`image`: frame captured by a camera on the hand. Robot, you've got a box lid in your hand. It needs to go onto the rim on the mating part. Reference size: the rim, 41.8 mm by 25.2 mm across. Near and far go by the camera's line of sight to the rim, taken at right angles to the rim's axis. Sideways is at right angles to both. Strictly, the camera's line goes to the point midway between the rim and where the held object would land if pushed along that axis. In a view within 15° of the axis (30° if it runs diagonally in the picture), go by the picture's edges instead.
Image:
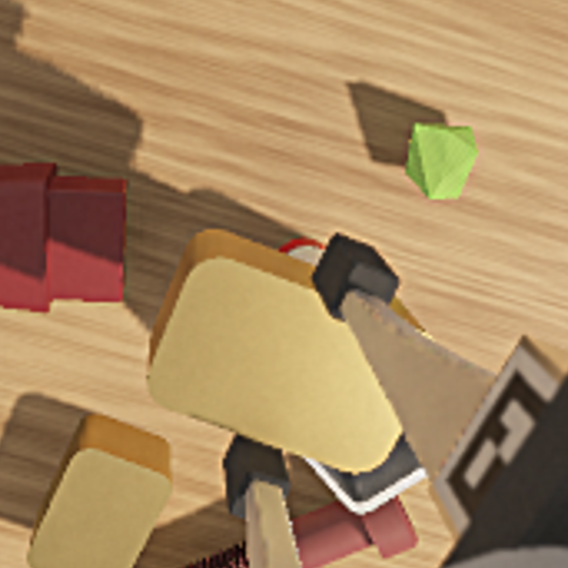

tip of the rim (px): [353, 426]
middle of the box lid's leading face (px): [277, 329]
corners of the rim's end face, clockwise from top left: [248, 392], [348, 323], [453, 459], [357, 518]
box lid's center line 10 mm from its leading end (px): [284, 349]
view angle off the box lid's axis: 23 degrees
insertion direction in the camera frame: [0.00, -0.40, 0.92]
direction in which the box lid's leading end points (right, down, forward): [0.01, -0.37, 0.93]
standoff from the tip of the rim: 6 mm
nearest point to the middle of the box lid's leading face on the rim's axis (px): [359, 441]
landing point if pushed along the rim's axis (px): [273, 318]
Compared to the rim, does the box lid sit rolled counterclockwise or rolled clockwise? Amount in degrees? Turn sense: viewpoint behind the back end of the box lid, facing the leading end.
30 degrees counterclockwise
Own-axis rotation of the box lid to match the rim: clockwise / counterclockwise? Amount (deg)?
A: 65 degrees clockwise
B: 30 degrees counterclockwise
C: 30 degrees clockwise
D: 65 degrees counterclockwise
C
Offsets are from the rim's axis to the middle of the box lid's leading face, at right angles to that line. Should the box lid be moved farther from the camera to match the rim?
Yes
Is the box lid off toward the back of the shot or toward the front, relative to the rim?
Toward the front
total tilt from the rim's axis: 2 degrees
